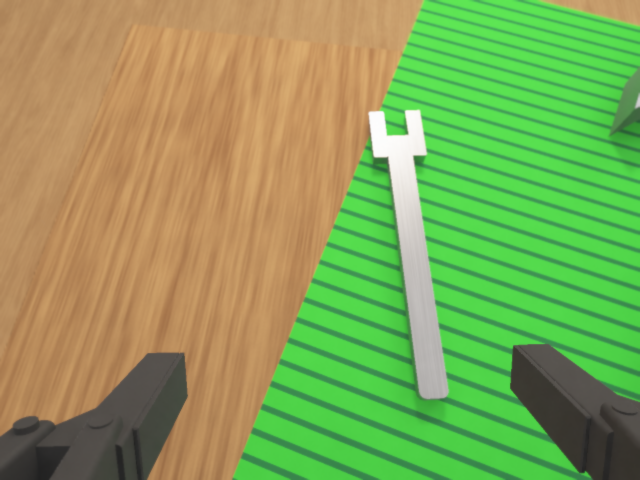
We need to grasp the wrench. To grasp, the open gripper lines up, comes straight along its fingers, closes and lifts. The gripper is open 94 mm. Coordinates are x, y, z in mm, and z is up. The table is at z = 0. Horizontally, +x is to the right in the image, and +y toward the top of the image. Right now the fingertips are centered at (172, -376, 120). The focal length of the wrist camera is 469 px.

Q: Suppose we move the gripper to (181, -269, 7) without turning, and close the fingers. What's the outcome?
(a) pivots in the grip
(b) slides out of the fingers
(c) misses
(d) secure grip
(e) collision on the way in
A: d

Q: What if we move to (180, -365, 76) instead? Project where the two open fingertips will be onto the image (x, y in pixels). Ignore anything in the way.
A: (240, 360) and (484, 355)

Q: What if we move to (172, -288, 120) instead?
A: (214, 125) and (471, 121)

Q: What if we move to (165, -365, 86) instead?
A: (194, 355) and (452, 350)

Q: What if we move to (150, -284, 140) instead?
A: (136, 76) and (422, 72)

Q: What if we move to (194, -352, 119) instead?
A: (267, 295) and (568, 288)

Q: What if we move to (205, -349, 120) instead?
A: (304, 285) and (603, 279)
